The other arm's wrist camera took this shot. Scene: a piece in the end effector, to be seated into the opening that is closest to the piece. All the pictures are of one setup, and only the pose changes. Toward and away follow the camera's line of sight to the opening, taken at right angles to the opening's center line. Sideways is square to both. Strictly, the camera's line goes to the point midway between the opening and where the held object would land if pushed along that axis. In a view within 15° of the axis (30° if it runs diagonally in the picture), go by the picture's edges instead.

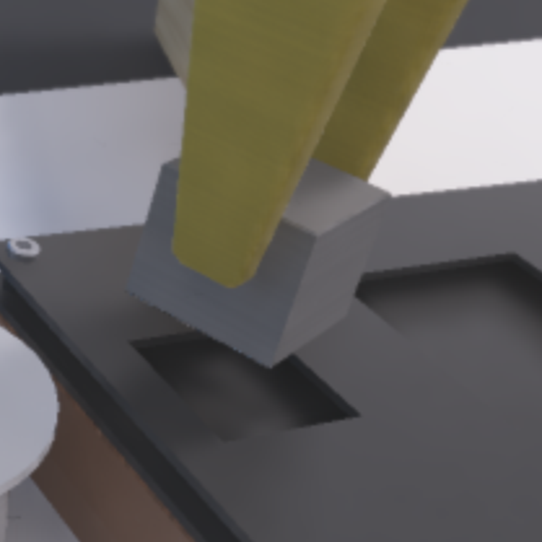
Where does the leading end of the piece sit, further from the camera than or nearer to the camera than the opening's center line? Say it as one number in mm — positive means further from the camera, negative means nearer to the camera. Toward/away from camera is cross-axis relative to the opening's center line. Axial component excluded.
4

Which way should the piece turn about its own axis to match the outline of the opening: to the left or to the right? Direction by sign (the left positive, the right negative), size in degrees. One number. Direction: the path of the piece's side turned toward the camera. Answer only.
24
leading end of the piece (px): (235, 305)
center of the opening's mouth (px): (242, 377)
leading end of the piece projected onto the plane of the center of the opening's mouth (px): (219, 356)

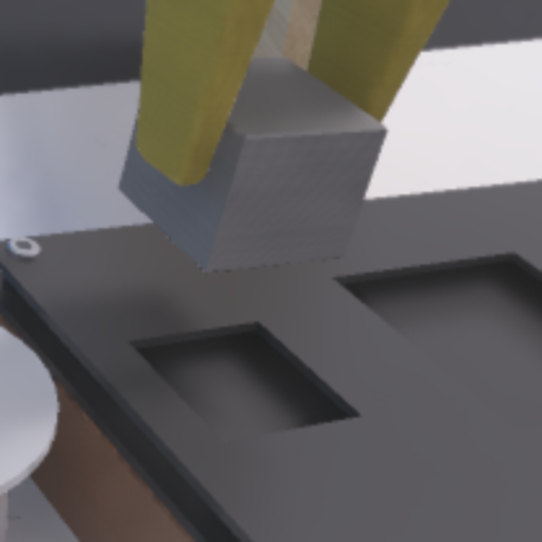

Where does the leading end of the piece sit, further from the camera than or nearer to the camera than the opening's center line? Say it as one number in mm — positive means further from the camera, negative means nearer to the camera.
10

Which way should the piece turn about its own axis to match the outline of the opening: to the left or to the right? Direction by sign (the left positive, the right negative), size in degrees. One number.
-2
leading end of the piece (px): (227, 224)
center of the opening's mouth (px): (242, 377)
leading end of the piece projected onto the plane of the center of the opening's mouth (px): (195, 331)

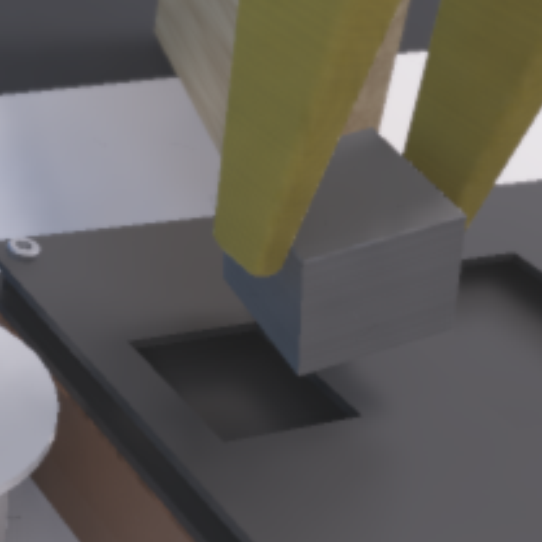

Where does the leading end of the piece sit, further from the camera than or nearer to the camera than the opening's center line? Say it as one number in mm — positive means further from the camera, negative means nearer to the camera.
14

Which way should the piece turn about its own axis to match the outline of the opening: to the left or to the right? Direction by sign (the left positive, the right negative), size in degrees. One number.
-9
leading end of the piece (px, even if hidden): (333, 304)
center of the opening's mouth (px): (242, 377)
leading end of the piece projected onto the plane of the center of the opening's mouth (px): (315, 356)

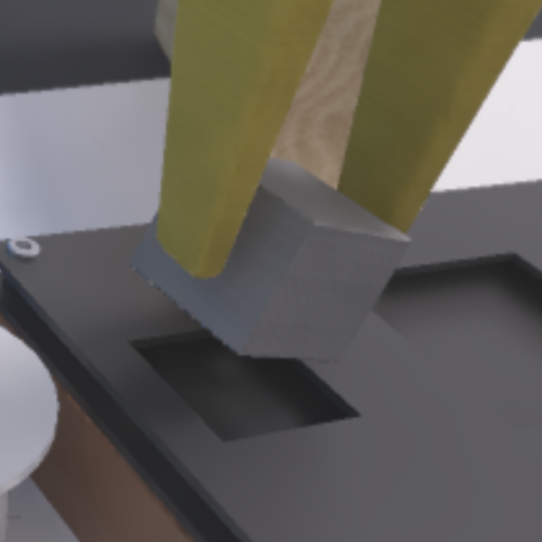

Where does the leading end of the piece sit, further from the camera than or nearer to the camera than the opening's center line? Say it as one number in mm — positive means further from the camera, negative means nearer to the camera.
5

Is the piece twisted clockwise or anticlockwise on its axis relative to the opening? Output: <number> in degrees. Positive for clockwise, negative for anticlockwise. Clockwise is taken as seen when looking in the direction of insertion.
-7
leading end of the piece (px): (232, 314)
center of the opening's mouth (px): (242, 377)
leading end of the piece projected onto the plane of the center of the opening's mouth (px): (219, 355)

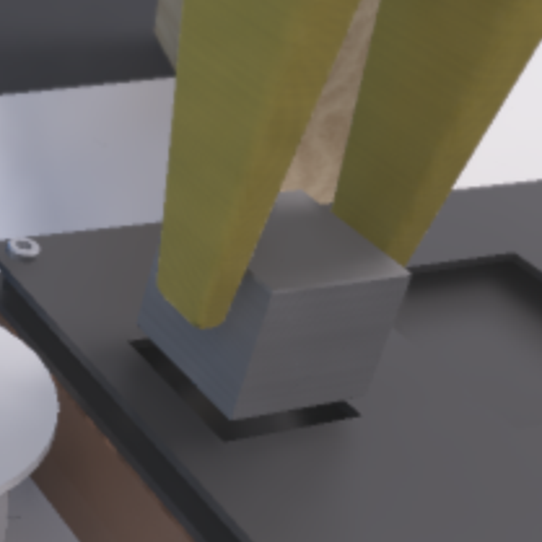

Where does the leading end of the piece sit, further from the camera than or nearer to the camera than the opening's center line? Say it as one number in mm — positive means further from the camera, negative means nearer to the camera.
0

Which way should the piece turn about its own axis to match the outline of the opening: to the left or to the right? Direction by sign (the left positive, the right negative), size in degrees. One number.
0
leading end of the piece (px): (247, 361)
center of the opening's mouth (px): (242, 377)
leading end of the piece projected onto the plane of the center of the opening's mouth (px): (242, 377)

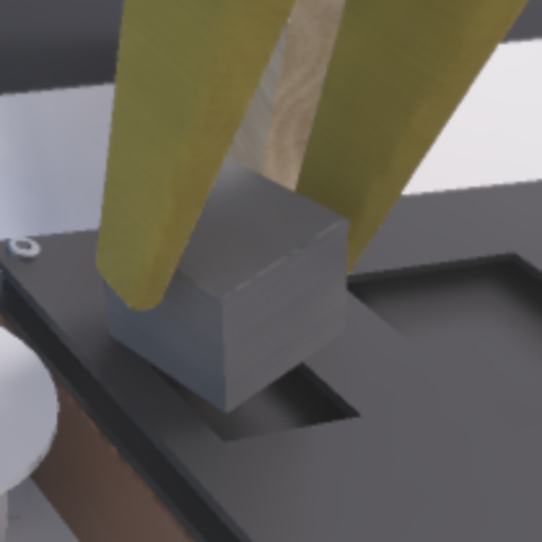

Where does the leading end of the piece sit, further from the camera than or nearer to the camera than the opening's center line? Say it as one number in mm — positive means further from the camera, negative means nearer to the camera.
3

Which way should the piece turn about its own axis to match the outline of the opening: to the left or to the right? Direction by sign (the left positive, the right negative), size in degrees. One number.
11
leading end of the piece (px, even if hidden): (224, 334)
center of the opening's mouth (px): (242, 377)
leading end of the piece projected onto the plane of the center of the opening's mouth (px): (216, 360)
